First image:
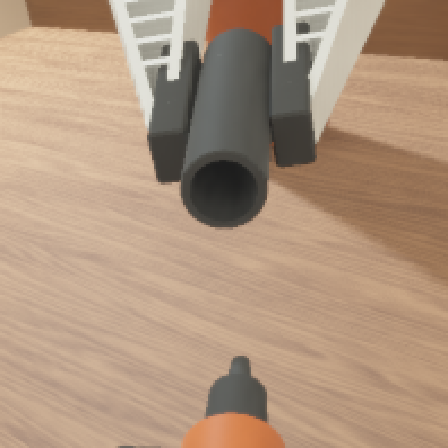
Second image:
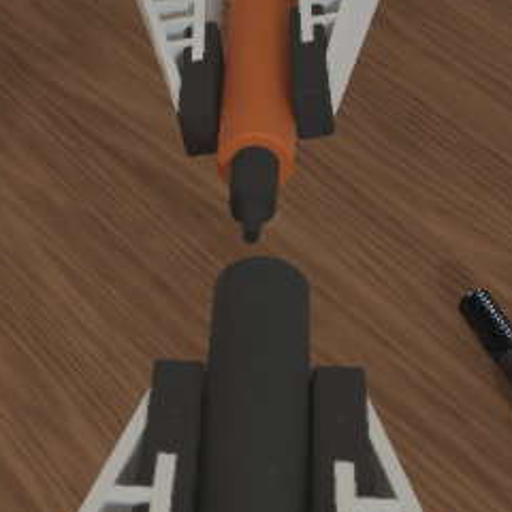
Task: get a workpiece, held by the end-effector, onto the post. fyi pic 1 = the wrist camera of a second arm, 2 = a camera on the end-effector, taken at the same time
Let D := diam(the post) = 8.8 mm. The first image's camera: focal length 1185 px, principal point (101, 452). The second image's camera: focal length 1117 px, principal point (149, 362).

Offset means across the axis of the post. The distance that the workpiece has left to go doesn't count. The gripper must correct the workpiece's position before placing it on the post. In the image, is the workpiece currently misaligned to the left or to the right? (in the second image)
To the right

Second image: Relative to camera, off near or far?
Near
